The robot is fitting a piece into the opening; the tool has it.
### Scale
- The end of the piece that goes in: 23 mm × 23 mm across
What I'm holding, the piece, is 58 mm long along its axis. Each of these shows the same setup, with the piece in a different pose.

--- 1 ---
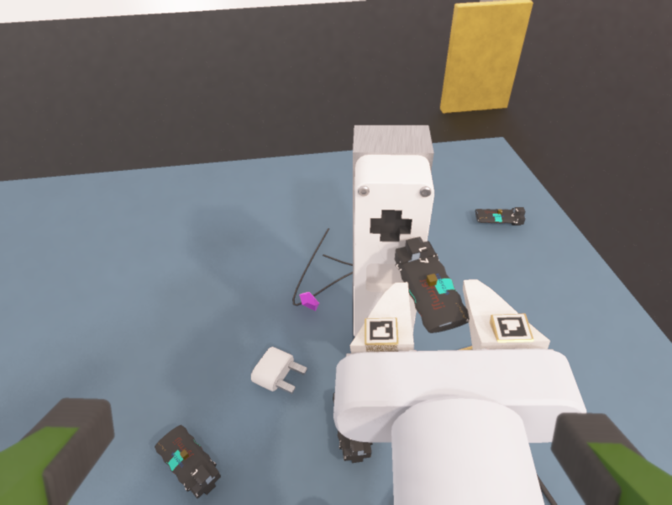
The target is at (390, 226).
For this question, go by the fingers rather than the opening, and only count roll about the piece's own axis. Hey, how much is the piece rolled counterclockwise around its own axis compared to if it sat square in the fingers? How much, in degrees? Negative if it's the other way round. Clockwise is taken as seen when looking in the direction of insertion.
-5
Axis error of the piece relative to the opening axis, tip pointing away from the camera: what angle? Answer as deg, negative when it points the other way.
-10
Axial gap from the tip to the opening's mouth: 6.6 mm

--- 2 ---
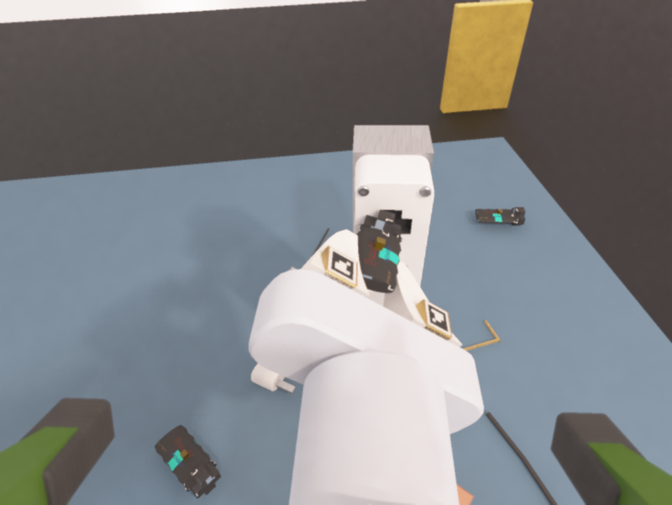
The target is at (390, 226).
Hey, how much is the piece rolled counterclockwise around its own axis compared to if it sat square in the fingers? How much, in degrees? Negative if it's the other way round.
21
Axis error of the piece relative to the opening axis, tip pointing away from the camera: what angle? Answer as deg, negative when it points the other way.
9
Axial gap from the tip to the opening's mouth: 3.6 mm

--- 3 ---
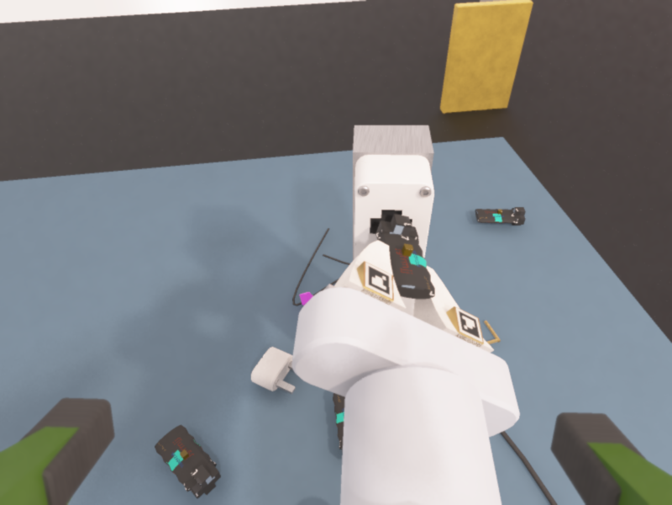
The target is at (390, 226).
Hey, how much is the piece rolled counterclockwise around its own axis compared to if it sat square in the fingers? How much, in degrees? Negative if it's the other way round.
19
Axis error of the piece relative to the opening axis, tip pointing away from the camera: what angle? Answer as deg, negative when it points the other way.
5
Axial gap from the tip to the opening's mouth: 1.8 mm

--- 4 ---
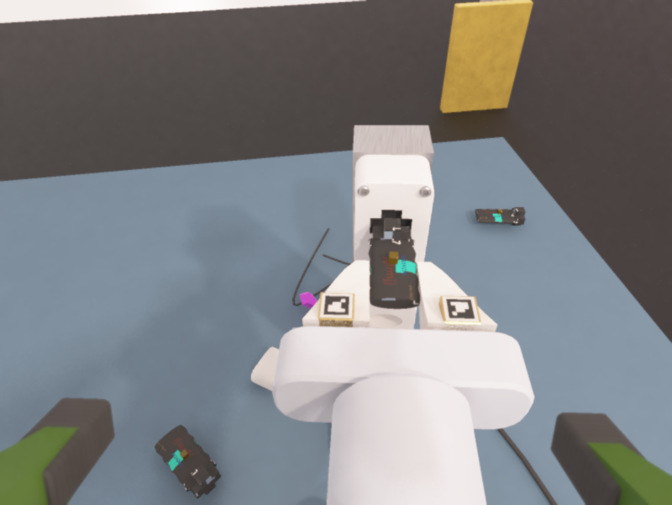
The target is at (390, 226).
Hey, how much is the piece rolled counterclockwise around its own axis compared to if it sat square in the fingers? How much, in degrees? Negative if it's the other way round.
0
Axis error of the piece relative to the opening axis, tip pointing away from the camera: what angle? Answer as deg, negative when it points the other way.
0
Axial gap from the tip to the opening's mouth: 5.5 mm
